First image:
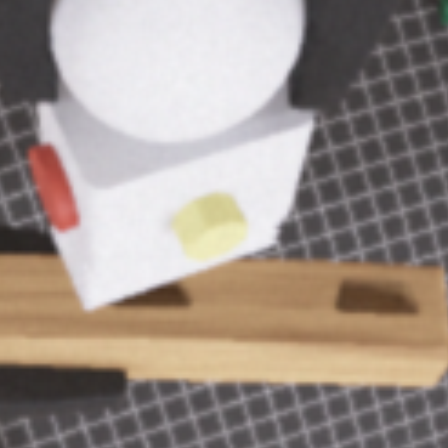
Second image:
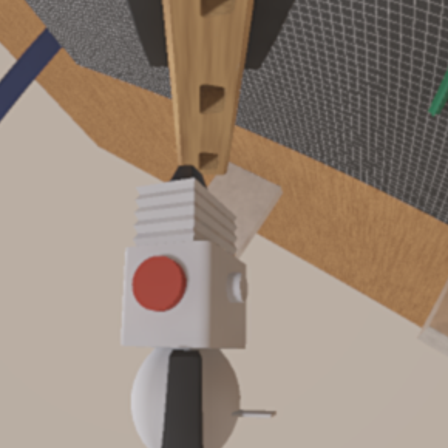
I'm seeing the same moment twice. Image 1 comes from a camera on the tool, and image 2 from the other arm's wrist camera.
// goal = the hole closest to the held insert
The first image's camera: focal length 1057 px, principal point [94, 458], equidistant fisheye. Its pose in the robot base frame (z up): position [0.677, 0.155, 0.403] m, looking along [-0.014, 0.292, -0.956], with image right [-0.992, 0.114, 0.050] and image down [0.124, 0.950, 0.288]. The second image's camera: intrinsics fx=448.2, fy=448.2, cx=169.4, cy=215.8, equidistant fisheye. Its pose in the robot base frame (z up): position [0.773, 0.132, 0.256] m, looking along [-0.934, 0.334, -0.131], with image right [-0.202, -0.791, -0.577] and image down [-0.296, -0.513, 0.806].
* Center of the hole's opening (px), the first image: [147, 289]
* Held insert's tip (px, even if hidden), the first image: [161, 262]
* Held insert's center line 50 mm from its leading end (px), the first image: [174, 80]
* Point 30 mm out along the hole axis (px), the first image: [151, 208]
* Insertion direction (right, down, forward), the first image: [0.02, 0.30, 0.95]
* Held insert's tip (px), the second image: [191, 170]
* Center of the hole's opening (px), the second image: [212, 100]
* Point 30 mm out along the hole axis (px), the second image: [213, 195]
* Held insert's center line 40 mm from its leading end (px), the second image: [188, 316]
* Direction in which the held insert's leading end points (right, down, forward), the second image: [0.03, -0.95, 0.30]
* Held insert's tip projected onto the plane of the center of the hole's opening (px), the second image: [192, 103]
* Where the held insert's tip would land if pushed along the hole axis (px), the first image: [157, 317]
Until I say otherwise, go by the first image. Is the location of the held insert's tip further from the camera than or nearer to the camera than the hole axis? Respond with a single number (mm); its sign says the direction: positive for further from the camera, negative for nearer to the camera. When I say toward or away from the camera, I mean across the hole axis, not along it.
-5.9
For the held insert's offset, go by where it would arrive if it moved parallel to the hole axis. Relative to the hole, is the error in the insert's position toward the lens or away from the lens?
Toward the lens
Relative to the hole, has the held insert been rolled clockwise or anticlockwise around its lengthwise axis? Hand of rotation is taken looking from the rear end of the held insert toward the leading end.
Anticlockwise
